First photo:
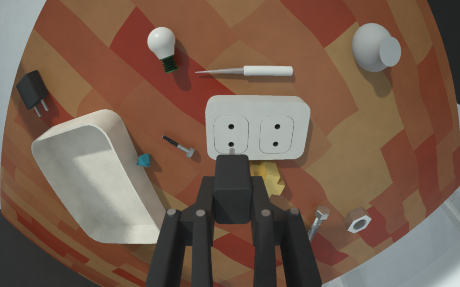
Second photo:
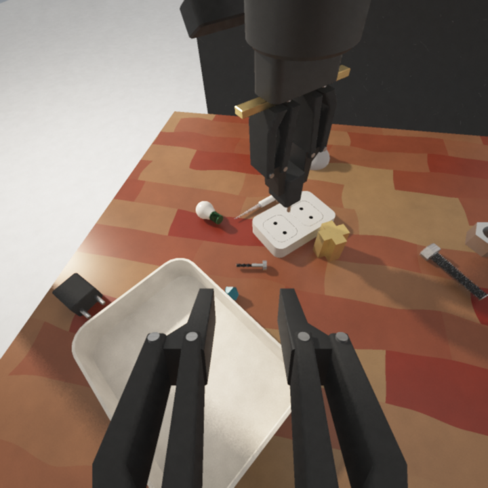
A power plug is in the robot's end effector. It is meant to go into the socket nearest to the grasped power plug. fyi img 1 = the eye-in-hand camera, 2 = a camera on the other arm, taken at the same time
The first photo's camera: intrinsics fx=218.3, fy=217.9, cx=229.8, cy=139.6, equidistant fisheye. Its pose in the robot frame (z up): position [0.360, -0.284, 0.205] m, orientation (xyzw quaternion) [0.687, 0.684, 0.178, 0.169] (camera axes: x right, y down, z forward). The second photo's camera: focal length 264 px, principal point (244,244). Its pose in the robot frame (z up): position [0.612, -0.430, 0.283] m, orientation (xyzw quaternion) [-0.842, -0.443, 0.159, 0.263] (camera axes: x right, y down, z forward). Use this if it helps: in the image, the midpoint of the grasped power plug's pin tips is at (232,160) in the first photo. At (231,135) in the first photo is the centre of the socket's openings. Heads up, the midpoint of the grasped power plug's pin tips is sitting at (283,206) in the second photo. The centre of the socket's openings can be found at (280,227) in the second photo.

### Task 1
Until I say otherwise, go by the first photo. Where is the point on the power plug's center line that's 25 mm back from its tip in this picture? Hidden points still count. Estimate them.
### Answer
(232,179)

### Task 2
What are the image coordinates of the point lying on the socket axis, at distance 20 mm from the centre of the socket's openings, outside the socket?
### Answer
(231,146)

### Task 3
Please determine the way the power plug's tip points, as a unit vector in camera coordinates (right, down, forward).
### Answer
[0.00, -0.48, 0.88]

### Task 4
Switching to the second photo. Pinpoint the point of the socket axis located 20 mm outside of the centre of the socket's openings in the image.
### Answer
(281,217)

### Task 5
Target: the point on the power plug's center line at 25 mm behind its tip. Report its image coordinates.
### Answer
(285,190)

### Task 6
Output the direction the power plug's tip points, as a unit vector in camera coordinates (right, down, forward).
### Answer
[0.05, 0.58, 0.81]

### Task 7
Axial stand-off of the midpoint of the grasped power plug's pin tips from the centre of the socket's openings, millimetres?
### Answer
40.2 mm

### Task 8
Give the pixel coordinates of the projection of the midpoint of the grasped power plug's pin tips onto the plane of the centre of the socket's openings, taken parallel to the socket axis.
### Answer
(280,228)

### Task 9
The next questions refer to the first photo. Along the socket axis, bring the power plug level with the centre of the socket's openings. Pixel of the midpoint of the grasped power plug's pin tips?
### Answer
(231,136)
